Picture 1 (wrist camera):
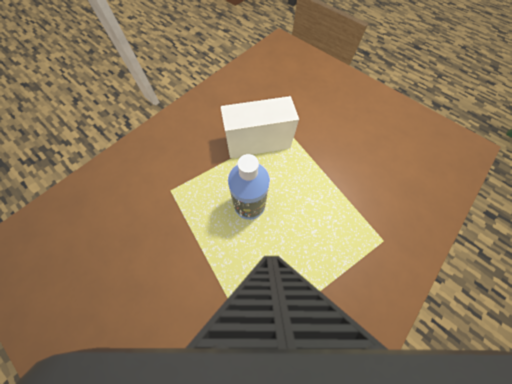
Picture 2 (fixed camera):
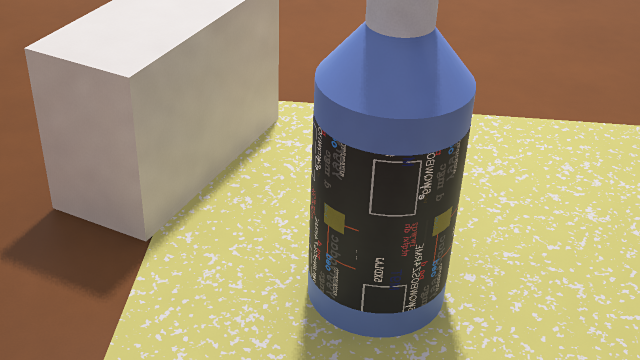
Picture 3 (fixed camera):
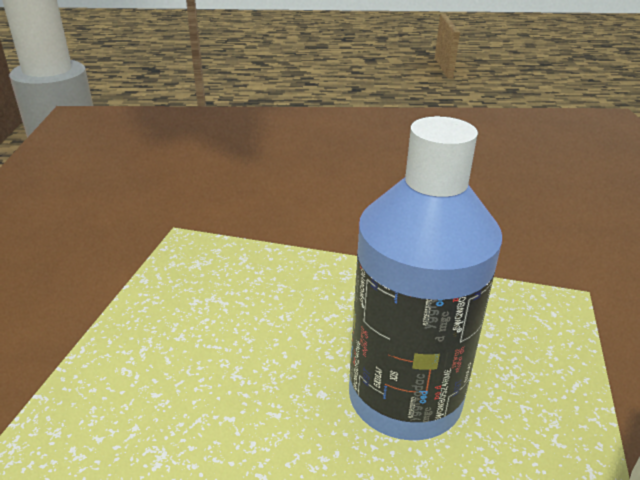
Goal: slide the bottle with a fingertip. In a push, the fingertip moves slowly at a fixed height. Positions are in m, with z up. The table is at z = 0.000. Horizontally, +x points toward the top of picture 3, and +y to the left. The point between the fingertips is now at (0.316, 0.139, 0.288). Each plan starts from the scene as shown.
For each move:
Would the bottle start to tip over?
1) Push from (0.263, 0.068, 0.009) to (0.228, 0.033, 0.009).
No
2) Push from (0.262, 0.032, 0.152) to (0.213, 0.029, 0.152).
Yes
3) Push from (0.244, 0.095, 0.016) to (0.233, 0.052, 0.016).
No
